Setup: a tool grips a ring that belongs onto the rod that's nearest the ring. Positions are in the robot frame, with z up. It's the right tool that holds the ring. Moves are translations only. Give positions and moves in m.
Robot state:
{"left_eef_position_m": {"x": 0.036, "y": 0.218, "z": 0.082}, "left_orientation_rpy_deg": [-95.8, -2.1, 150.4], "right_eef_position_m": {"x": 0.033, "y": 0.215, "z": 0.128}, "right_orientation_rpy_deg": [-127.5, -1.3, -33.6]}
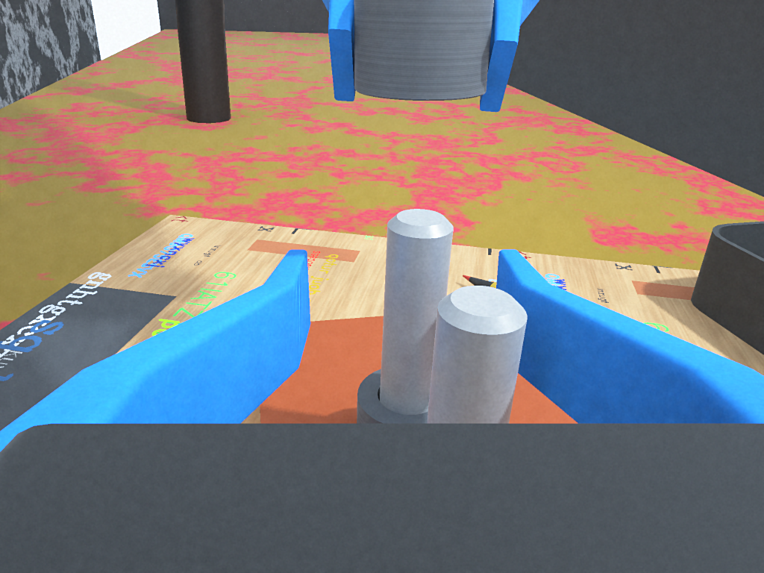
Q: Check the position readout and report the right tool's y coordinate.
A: 0.215
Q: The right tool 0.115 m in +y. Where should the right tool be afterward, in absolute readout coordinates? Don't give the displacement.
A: {"x": 0.033, "y": 0.330, "z": 0.128}
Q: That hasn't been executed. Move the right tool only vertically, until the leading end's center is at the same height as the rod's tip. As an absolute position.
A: {"x": 0.033, "y": 0.215, "z": 0.101}
